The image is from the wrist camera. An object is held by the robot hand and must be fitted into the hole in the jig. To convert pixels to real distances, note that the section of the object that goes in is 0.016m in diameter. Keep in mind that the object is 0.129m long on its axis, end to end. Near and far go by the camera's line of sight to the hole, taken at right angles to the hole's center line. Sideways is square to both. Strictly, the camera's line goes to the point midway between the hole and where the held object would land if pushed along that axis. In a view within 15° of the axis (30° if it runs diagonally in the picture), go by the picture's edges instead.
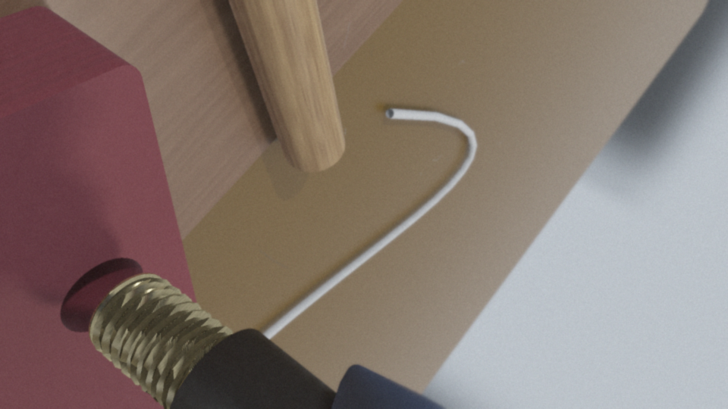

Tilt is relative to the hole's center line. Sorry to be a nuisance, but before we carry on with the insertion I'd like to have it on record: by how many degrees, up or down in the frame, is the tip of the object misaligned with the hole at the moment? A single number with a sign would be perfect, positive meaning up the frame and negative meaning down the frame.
-4°
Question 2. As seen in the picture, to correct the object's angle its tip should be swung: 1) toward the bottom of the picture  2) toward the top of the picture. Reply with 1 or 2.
2
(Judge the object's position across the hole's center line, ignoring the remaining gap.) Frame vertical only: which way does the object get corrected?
Toward the bottom
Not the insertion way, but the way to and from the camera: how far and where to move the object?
4.9 mm farther from the camera
